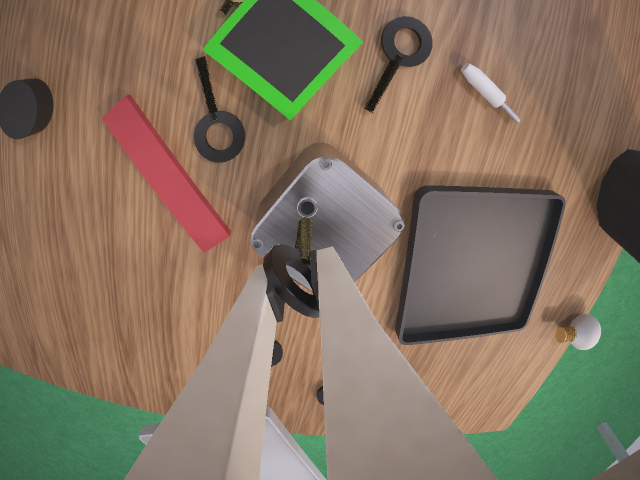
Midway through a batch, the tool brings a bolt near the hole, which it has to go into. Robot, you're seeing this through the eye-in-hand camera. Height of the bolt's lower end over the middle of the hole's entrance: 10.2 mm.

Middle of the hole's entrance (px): (307, 208)
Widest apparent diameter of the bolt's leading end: 14 px
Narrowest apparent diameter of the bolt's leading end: 12 px
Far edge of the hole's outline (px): (308, 214)
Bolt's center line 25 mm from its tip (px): (302, 252)
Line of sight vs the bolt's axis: 25.0°
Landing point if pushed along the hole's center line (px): (304, 214)

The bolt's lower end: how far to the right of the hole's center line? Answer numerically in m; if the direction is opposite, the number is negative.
-0.0017

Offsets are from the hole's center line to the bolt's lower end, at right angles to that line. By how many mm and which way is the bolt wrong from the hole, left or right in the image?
1.7 mm left

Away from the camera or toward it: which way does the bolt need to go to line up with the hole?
toward

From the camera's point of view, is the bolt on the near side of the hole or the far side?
The far side.

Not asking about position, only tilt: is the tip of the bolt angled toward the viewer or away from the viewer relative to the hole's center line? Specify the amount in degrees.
Toward, 1.4°

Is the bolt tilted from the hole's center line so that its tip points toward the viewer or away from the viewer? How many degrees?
Toward, 1.4°
